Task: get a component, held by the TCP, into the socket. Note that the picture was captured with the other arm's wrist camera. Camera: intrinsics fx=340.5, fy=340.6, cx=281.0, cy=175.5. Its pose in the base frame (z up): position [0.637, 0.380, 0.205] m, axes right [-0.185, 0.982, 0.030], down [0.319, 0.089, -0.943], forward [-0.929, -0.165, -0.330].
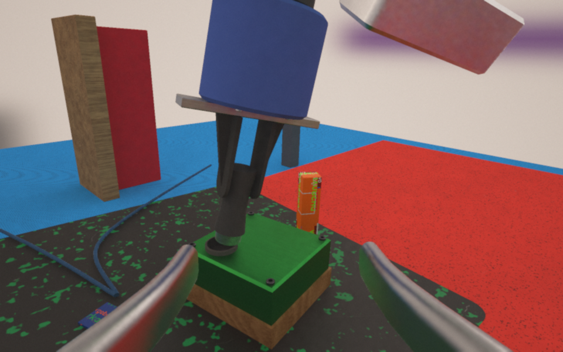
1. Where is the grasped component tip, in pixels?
(227, 239)

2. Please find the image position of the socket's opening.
(221, 242)

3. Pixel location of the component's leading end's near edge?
(228, 245)

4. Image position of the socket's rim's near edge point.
(221, 250)

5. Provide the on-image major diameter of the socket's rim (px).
29

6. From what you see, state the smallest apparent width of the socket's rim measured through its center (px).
15

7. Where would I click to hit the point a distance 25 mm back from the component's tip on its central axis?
(233, 208)

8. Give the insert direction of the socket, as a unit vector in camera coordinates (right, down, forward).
[-0.03, 0.94, 0.33]

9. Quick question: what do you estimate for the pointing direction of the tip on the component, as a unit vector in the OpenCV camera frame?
[-0.21, 0.94, 0.25]

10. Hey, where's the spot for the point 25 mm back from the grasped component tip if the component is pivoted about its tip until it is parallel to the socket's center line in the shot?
(226, 209)

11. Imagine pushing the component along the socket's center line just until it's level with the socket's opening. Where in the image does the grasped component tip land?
(227, 247)

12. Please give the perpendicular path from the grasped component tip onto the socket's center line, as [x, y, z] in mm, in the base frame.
[-4.5, -6.7, 0.0]

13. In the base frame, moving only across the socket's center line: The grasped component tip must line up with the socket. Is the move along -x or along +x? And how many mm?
4.5 mm -x

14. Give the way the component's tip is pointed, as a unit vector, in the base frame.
[0.10, -0.16, -0.98]

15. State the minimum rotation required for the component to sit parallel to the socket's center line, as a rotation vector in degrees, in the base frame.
[9, 6, 0]

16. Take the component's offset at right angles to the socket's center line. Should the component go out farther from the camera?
Yes

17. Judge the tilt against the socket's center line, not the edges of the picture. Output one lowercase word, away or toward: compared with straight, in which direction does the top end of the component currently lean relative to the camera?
away

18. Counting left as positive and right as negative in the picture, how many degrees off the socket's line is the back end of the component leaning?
-11°
